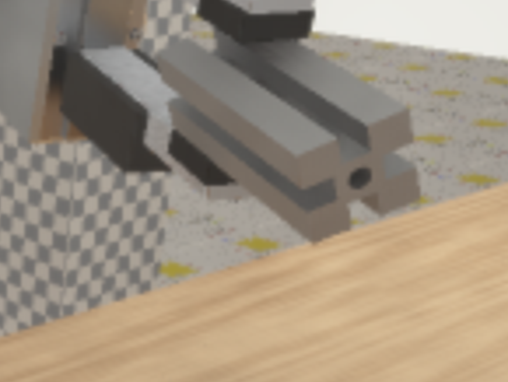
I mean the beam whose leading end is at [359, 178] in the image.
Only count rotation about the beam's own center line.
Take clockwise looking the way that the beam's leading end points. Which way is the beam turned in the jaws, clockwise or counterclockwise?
clockwise
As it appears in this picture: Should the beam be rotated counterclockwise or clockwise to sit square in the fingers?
clockwise
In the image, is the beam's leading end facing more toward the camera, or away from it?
toward
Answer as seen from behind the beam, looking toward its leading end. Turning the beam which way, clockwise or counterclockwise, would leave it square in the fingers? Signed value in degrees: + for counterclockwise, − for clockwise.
23
